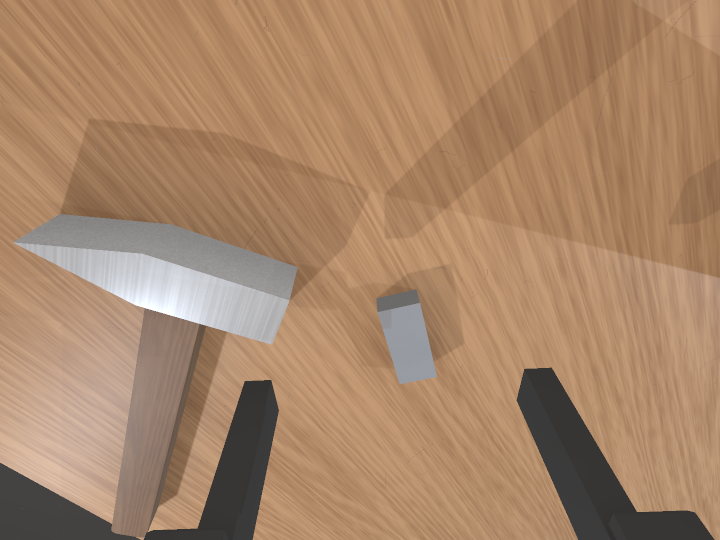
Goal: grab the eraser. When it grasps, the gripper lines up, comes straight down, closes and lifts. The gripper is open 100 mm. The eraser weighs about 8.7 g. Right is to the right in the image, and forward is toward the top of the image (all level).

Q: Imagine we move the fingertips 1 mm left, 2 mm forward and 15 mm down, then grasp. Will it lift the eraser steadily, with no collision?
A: No.

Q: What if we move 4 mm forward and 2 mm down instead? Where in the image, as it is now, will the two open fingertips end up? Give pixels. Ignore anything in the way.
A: (275, 383) and (519, 372)

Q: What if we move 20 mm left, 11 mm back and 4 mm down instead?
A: (233, 403) and (463, 393)

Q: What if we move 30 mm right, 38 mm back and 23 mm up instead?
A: (347, 499) and (591, 490)
